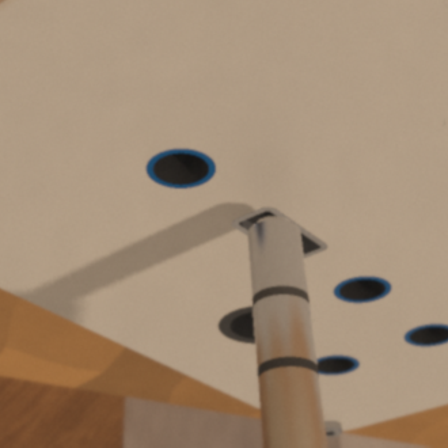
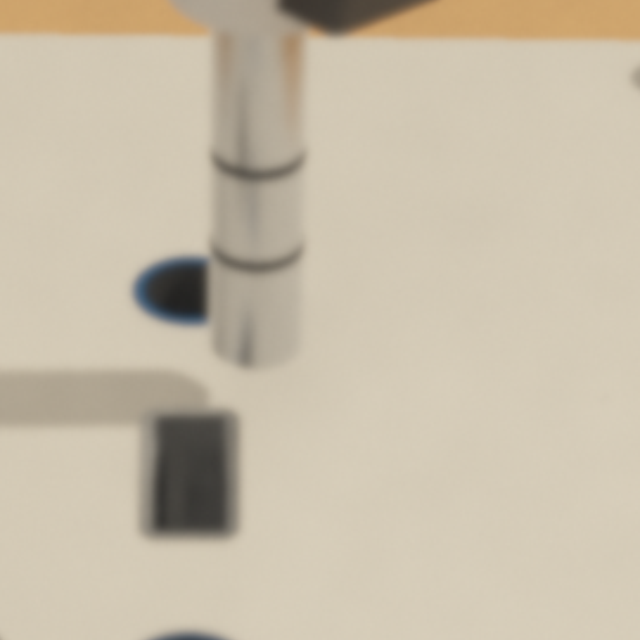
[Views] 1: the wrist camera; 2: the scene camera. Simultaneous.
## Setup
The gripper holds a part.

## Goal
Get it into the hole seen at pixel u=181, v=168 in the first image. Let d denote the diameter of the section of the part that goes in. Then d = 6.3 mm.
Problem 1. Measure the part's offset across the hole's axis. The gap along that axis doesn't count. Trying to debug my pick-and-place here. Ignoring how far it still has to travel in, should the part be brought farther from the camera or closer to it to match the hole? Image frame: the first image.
Closer
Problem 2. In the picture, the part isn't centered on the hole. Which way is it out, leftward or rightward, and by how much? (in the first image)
Rightward, 10.7 mm
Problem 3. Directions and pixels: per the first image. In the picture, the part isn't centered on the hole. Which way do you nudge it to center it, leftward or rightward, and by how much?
Leftward, 10.7 mm
